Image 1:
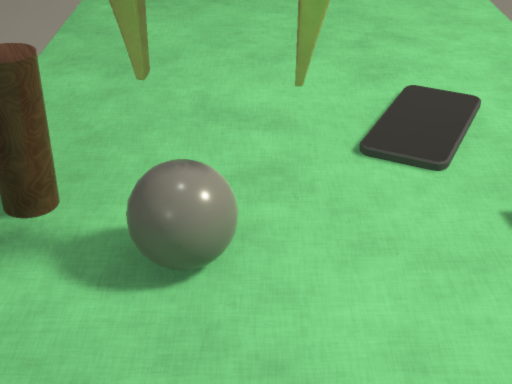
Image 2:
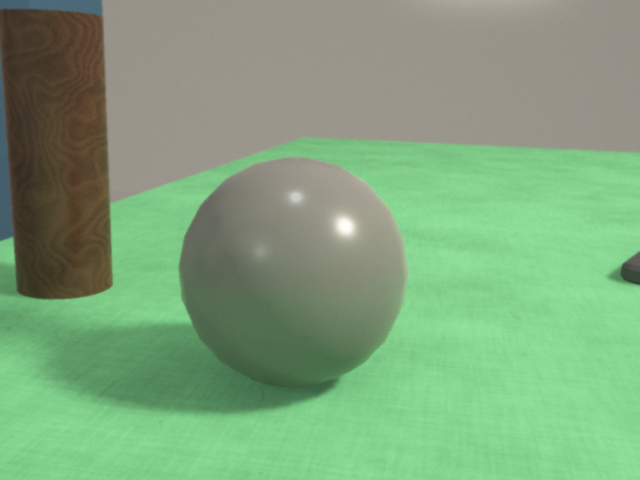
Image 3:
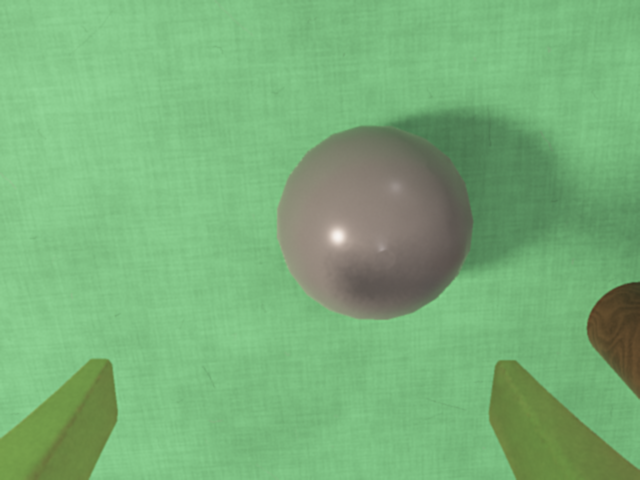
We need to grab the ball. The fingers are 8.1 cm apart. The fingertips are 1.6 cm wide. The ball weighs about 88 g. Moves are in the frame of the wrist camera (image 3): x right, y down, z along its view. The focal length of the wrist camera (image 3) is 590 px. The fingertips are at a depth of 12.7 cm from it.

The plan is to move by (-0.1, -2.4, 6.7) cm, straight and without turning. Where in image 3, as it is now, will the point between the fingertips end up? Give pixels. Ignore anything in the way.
(305, 263)

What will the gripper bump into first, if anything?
The ball

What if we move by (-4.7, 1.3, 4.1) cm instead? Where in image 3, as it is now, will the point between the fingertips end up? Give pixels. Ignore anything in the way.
(143, 399)

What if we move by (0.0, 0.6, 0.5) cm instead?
(307, 408)

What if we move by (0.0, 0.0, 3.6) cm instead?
(308, 355)

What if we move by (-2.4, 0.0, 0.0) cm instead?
(194, 389)
